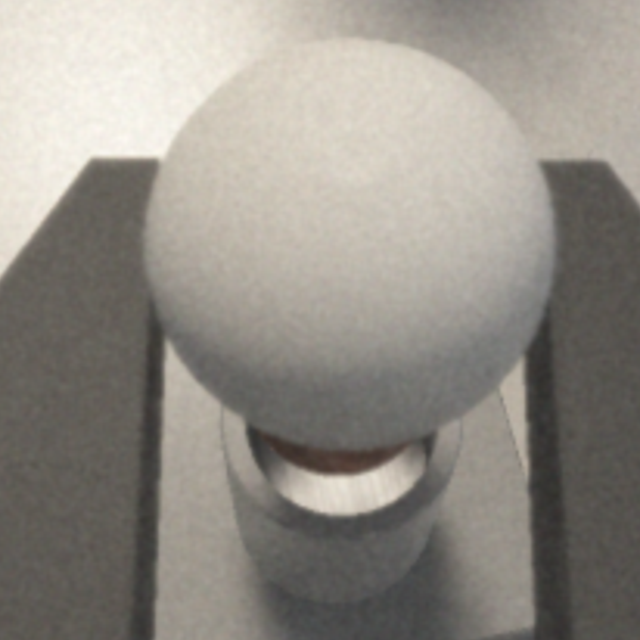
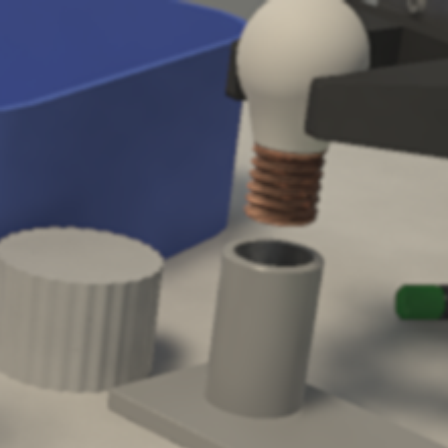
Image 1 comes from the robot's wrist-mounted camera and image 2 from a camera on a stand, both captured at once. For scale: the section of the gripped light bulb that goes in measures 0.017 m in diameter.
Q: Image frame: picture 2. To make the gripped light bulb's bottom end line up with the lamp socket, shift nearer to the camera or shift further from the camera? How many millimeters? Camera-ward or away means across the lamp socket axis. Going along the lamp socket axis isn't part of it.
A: 0.5 mm further

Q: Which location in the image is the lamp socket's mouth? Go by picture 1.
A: (341, 417)

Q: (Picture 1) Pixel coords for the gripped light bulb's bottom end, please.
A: (337, 389)

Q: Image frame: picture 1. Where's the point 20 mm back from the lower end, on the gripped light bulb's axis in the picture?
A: (343, 315)

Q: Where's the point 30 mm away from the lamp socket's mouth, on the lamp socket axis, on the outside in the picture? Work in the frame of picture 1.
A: (351, 313)

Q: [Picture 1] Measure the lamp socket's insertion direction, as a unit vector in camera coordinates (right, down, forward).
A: [0.00, 0.40, 0.91]

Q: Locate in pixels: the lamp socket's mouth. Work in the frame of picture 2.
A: (273, 253)

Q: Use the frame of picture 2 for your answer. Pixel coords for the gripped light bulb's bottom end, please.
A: (280, 216)

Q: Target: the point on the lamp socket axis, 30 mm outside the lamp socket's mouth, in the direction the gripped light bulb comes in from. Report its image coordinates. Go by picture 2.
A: (292, 122)

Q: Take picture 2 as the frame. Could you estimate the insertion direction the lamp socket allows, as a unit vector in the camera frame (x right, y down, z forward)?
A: [-0.07, 0.87, 0.49]

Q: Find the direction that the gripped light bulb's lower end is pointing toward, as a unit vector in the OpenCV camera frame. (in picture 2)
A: [-0.07, 0.87, 0.49]

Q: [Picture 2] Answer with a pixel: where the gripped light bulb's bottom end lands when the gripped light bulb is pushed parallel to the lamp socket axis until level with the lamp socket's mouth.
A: (274, 254)

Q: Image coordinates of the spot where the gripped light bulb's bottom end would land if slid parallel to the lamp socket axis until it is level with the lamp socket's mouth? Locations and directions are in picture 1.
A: (335, 416)
